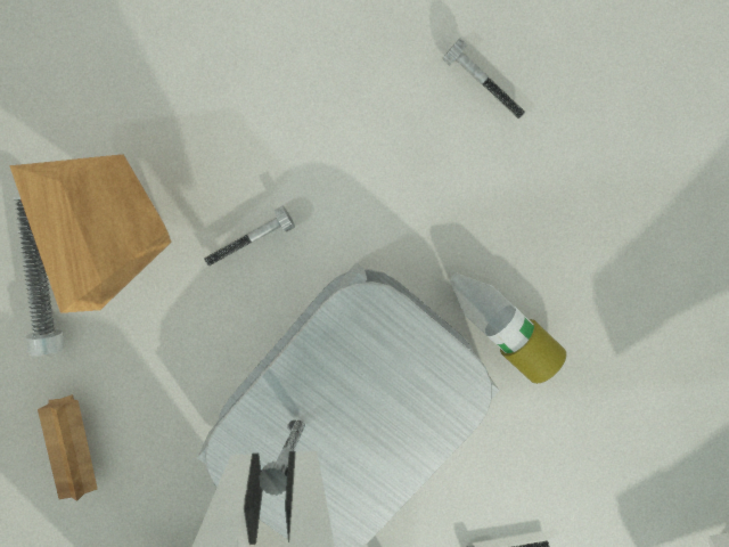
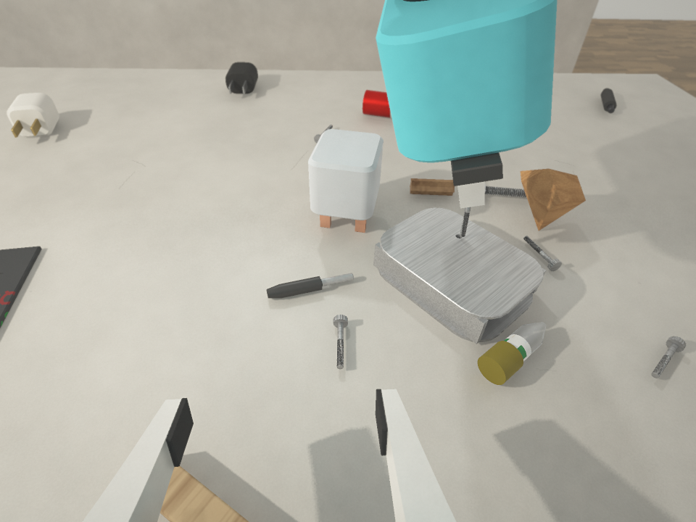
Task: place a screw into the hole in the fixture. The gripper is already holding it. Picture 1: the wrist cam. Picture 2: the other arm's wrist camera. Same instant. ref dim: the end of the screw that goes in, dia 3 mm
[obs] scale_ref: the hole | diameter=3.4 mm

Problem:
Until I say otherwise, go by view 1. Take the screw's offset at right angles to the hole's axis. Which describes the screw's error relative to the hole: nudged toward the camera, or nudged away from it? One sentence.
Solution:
It's nudged toward the camera.
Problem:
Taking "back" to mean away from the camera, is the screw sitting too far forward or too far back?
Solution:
too far forward
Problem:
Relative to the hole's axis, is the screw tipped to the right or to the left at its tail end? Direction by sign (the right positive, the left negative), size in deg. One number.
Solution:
-10
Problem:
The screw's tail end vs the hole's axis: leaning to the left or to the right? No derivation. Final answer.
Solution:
left
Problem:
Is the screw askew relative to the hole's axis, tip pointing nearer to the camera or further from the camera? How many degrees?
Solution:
3° nearer
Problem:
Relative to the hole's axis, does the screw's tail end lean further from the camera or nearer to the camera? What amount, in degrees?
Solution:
3° further
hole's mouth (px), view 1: x=294, y=426
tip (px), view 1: x=300, y=424
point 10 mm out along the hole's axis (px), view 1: x=291, y=444
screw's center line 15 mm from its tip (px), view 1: x=286, y=453
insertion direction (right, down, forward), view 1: [-0.05, -0.21, 0.98]
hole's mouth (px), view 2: x=459, y=236
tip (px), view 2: x=462, y=235
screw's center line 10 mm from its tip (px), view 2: x=465, y=219
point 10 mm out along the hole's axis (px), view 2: x=462, y=221
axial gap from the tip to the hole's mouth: 1.8 mm
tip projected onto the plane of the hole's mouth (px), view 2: x=461, y=238
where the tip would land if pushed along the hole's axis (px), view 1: x=300, y=421
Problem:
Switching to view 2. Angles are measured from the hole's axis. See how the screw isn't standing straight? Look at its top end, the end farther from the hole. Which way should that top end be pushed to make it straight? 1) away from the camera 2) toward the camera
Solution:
2
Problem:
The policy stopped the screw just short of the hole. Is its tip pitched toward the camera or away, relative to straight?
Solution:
Its tip is pitched toward the camera.
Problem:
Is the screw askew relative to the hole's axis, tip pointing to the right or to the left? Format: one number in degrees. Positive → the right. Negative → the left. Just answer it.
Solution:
3
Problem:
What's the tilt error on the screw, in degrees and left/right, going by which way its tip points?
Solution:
3° right
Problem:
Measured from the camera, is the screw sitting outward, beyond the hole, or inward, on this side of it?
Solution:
Inward
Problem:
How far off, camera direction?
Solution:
1.5 mm too close to the camera.
